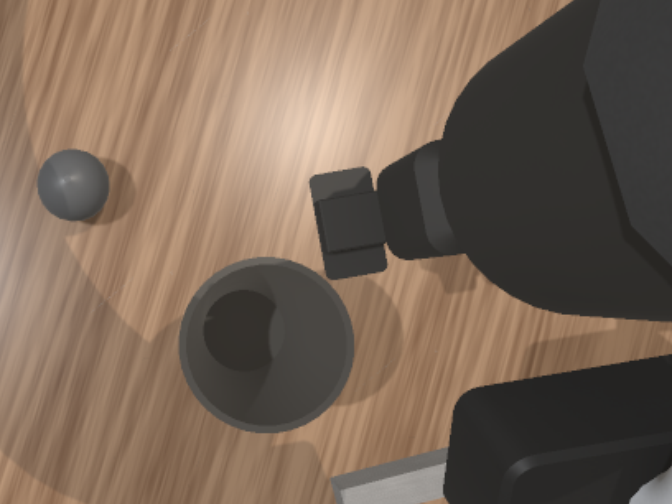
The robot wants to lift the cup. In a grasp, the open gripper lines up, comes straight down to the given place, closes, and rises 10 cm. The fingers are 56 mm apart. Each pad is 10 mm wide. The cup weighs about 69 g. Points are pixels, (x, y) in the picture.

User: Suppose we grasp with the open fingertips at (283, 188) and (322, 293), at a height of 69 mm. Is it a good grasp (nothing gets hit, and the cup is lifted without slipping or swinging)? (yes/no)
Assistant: no
